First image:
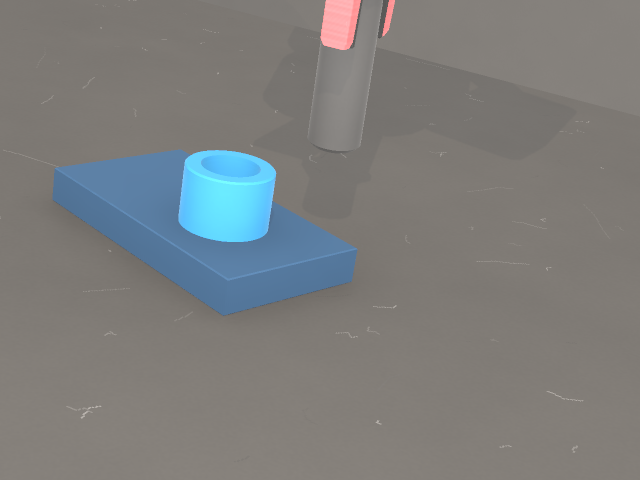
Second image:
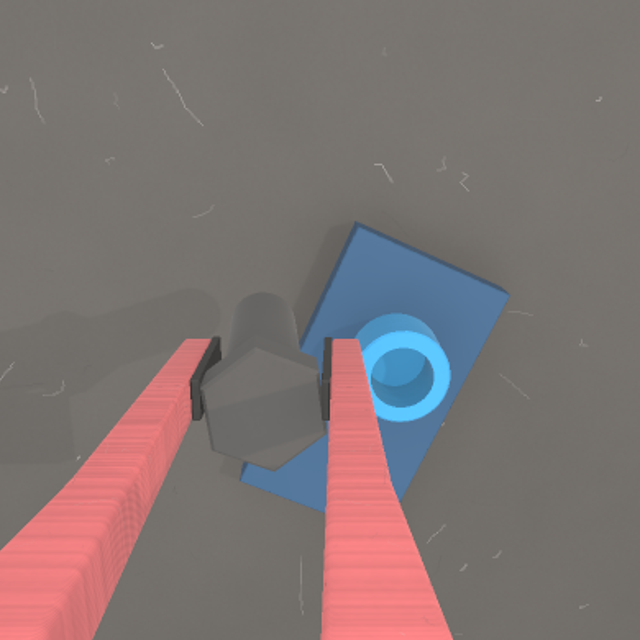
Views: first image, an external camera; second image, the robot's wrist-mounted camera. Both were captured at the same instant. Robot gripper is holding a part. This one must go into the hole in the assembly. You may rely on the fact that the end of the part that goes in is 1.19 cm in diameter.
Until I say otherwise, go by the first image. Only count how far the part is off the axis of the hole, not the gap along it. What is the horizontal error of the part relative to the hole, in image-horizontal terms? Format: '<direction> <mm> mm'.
right 21 mm

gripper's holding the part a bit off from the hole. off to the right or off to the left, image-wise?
to the right

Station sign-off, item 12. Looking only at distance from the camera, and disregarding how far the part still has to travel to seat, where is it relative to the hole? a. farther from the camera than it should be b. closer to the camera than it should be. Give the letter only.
a

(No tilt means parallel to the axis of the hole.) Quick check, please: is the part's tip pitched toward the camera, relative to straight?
No
